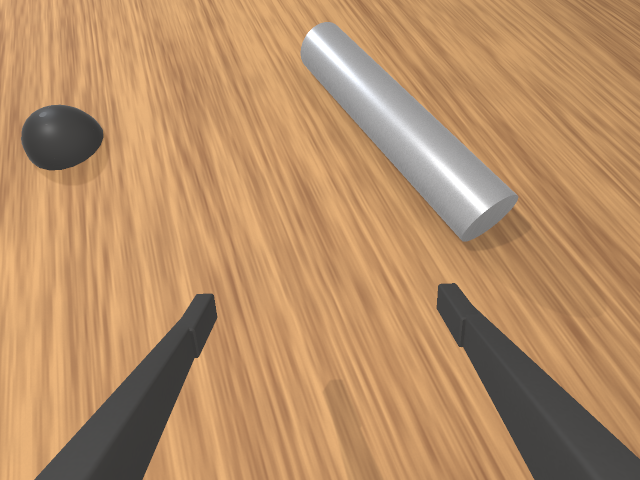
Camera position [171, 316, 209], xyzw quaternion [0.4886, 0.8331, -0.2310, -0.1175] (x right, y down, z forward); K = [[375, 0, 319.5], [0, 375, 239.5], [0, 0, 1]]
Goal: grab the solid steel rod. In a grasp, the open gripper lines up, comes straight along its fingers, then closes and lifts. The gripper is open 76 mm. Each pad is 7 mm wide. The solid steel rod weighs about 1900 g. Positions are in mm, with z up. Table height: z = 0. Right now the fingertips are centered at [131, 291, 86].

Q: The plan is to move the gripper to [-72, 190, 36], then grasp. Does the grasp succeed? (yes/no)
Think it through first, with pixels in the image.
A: Open fingertips: [291, 45] and [391, 40]
Their height above the table: 36 mm
Way in: clear.
The fingers overlap it by 9 mm from their tips.
They meet a corner or a slope.
That's too steep for friction to hold.
Answer: no

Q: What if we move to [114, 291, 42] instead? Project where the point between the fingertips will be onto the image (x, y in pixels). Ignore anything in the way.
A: [345, 303]

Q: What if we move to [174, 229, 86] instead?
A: [105, 320]

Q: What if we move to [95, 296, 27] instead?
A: [368, 288]

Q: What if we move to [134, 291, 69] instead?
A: [323, 323]

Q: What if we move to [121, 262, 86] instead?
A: [270, 241]

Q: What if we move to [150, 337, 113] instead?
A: [456, 419]

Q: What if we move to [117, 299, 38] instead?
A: [358, 319]
